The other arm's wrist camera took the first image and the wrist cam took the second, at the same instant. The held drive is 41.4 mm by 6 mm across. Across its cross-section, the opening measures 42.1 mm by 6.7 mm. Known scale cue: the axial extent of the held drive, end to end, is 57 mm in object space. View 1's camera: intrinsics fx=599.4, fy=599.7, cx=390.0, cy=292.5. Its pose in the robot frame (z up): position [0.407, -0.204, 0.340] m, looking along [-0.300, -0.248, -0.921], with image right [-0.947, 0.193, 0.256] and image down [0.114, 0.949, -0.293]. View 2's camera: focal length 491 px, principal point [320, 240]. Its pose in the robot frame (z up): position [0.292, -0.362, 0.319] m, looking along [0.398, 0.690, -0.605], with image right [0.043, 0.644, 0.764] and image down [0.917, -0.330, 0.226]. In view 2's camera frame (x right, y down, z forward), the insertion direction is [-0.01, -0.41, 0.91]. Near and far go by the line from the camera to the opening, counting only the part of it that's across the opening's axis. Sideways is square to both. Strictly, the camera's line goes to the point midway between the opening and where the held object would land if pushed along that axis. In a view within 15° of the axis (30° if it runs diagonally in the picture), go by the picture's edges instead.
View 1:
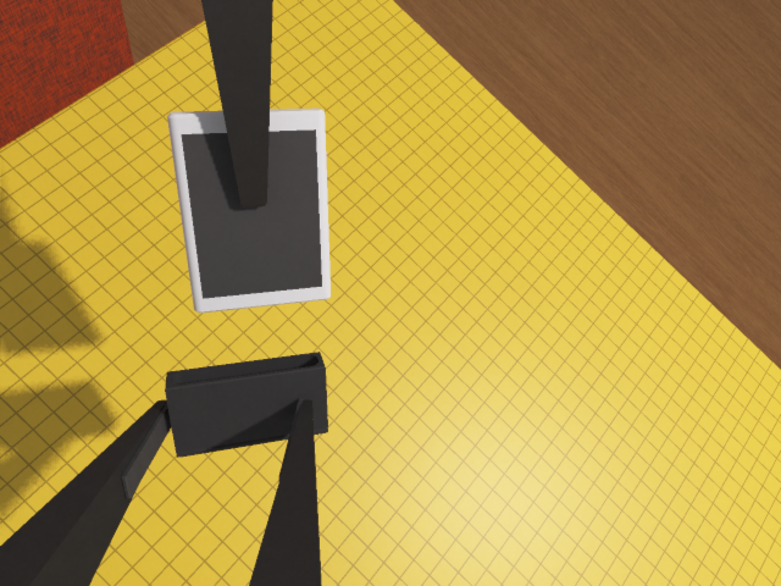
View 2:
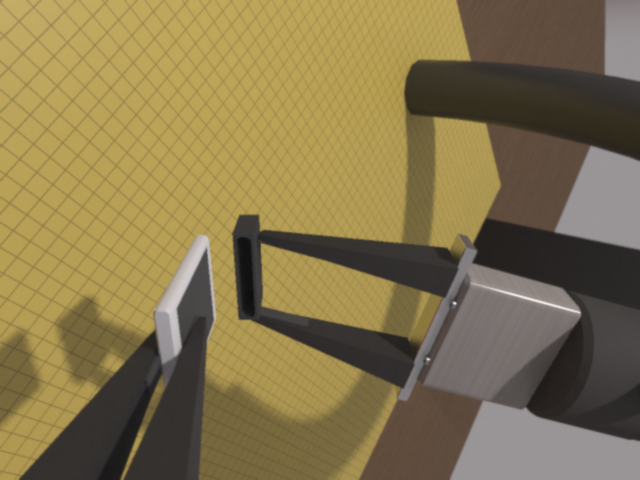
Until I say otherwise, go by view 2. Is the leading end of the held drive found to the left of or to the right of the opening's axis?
left
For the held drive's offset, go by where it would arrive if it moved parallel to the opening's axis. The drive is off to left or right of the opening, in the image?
Left
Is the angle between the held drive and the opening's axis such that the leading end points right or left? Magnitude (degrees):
0°
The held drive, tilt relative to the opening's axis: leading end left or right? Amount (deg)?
0°
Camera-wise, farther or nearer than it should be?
Nearer
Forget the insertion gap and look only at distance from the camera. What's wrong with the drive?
Too close to the camera.
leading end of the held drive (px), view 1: [264, 303]
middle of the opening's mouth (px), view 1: [246, 369]
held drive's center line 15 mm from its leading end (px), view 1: [260, 257]
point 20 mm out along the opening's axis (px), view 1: [240, 307]
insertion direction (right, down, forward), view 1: [-0.01, 0.91, 0.42]
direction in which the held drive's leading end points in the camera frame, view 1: [-0.01, 0.91, 0.41]
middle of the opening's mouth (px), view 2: [245, 278]
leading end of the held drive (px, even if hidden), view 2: [205, 278]
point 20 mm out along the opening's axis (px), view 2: [239, 301]
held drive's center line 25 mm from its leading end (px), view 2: [192, 310]
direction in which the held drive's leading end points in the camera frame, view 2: [-0.01, -0.41, 0.91]
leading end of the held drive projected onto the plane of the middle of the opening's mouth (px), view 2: [211, 264]
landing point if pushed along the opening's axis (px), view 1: [267, 341]
